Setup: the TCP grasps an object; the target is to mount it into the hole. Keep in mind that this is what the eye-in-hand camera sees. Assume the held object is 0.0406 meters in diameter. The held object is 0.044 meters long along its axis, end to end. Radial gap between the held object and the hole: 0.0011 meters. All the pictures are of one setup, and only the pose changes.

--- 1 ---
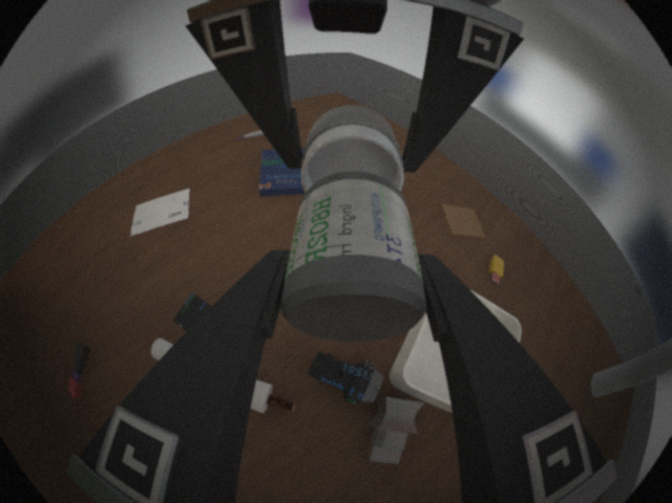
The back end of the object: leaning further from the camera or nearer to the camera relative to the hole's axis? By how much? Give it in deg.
0°
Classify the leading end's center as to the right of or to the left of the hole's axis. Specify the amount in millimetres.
0.0 mm
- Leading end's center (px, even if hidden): (353, 212)
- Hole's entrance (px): (352, 181)
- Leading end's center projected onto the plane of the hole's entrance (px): (352, 181)

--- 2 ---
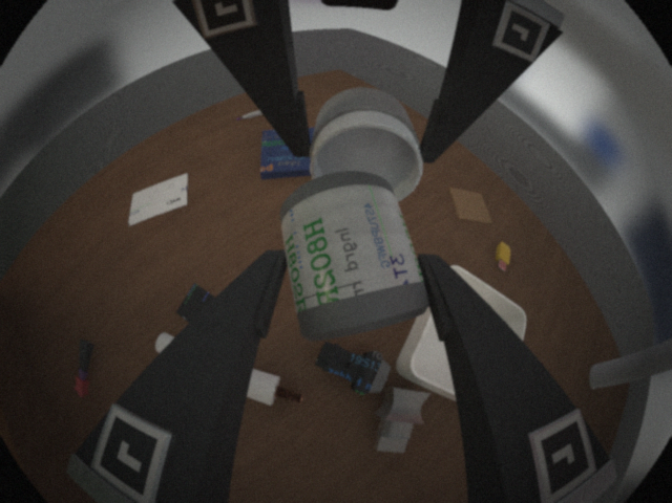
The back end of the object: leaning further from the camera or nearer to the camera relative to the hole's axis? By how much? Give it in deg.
Further, 15°
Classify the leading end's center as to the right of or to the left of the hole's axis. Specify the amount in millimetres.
Left, 11.8 mm
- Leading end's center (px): (336, 202)
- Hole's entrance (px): (366, 173)
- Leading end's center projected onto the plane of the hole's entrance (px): (337, 172)

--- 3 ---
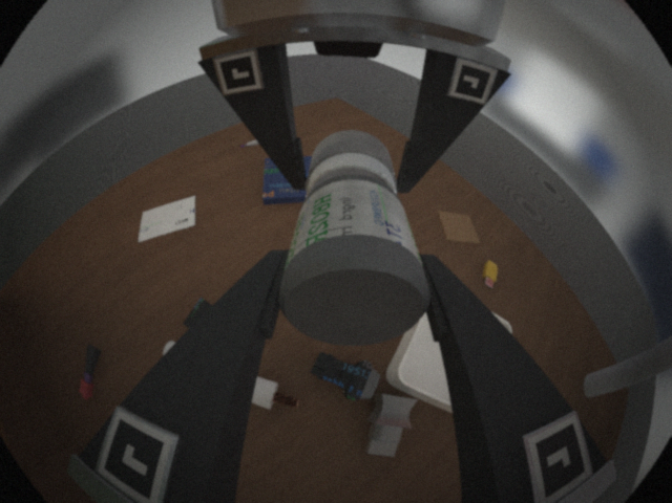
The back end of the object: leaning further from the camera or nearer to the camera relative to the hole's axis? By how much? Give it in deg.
Nearer, 10°
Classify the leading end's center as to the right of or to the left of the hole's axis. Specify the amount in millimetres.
Right, 0.2 mm
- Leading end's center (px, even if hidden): (352, 219)
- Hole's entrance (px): (351, 203)
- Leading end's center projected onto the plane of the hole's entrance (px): (351, 183)

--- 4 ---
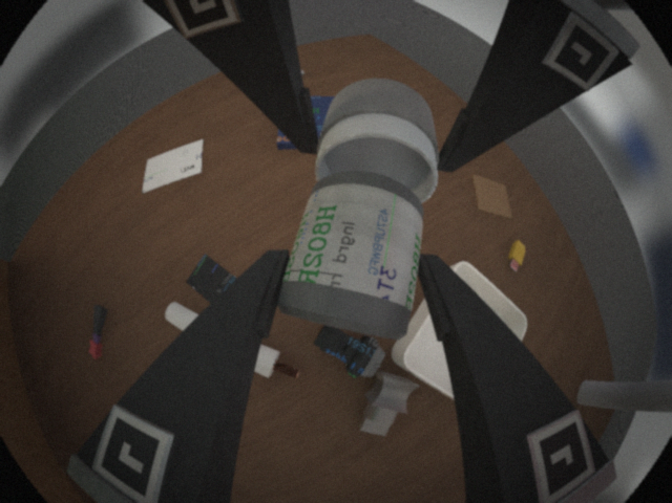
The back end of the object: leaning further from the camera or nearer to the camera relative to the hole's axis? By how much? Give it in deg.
Further, 3°
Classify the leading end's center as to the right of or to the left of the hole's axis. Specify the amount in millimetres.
Left, 2.1 mm
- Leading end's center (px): (367, 203)
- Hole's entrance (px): (375, 181)
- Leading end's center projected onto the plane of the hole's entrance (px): (369, 184)

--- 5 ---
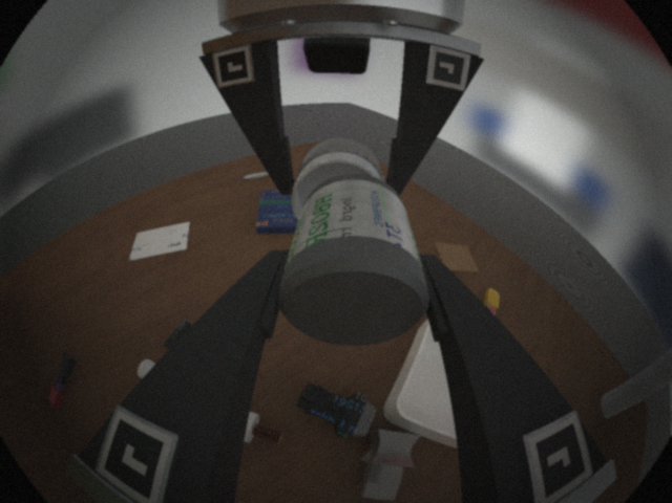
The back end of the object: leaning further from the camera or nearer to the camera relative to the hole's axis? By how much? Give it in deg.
Further, 3°
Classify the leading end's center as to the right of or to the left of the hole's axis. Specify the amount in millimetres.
Right, 6.6 mm
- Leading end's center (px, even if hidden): (353, 218)
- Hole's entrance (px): (338, 204)
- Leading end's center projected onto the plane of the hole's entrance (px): (352, 194)

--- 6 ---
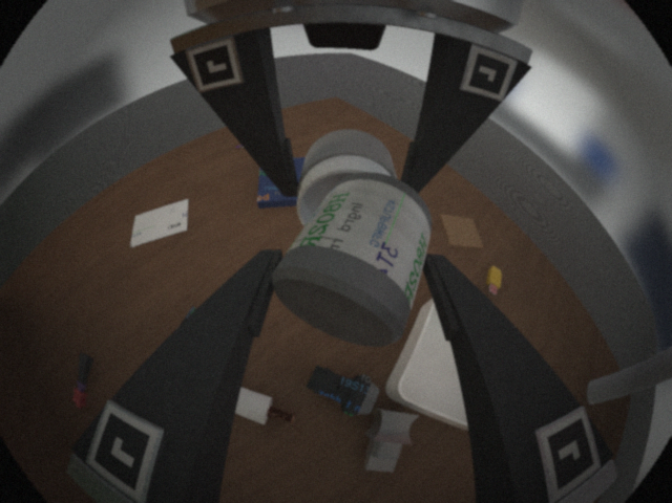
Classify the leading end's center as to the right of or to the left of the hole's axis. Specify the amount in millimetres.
Right, 12.9 mm
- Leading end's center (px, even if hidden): (379, 215)
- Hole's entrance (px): (348, 213)
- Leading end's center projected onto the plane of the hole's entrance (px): (377, 195)
